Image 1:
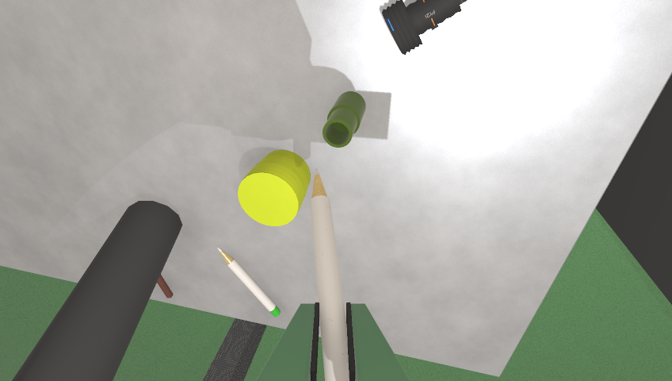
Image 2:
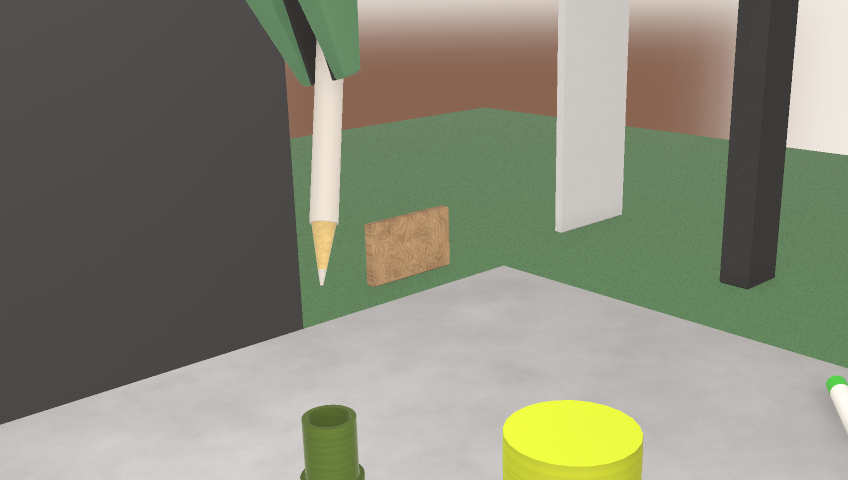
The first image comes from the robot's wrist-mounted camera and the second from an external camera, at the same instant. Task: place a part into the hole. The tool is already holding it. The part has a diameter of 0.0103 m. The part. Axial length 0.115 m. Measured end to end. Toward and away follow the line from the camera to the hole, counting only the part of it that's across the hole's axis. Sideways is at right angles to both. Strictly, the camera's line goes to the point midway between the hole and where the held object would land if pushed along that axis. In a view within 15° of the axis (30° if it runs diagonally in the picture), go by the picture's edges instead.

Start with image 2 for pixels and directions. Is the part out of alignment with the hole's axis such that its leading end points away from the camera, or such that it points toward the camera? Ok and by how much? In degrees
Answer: 27 deg toward
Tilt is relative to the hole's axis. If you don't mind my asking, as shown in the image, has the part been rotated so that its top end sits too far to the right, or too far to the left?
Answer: Its top end sits 6° too far to the right.
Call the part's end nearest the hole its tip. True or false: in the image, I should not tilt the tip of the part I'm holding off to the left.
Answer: True
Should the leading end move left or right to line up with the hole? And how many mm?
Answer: 0.4 mm left
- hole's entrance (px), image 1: [337, 133]
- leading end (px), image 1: [316, 168]
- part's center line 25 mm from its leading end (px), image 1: [320, 206]
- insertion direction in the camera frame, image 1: [0.20, -0.51, 0.84]
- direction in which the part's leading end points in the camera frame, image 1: [-0.11, -0.78, 0.62]
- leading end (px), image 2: [321, 285]
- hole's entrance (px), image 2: [328, 417]
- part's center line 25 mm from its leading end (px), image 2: [324, 215]
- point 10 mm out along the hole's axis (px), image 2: [327, 392]
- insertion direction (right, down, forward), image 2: [0.02, 0.96, 0.29]
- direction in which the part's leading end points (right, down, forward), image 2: [-0.02, 0.98, -0.17]
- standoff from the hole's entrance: 51.9 mm
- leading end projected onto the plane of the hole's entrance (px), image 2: [330, 419]
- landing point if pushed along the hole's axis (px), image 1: [334, 132]
